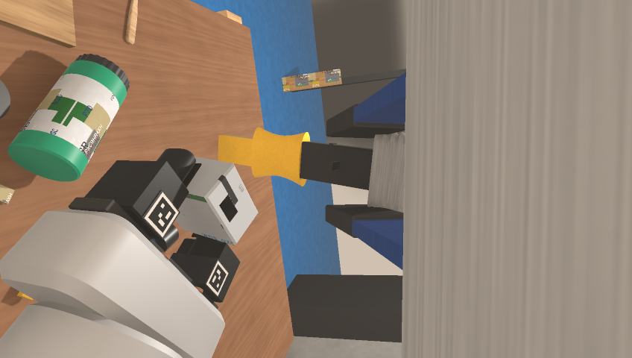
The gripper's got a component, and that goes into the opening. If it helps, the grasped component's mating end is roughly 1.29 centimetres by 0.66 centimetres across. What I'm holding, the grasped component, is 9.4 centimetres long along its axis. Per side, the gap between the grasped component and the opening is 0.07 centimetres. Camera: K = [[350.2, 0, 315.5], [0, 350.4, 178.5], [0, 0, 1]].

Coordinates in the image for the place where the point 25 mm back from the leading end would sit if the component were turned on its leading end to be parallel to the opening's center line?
[263, 153]
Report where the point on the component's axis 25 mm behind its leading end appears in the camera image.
[263, 153]
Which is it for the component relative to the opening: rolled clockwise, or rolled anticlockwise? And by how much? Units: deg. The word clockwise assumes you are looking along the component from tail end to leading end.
37 degrees clockwise
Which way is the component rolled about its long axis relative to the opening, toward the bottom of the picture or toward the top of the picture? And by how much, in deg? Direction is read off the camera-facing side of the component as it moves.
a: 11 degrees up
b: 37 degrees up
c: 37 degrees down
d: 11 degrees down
b
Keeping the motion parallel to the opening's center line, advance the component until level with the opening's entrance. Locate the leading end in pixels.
[215, 146]
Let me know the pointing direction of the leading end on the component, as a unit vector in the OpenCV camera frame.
[-0.88, -0.15, 0.45]
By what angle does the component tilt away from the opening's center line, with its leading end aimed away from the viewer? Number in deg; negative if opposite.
0
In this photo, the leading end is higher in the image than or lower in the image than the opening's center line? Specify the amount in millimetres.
31.0 mm higher
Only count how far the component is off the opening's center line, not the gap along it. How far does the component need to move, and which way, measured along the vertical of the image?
31.0 mm toward the bottom
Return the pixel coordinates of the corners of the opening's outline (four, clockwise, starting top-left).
[228, 194], [237, 211], [229, 222], [219, 205]
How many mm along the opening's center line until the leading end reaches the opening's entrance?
5.2 mm
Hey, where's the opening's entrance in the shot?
[228, 208]
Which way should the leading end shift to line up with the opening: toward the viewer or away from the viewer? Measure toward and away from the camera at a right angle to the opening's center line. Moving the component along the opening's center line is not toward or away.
away
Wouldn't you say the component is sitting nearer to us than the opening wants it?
Yes
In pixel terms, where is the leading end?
[222, 147]
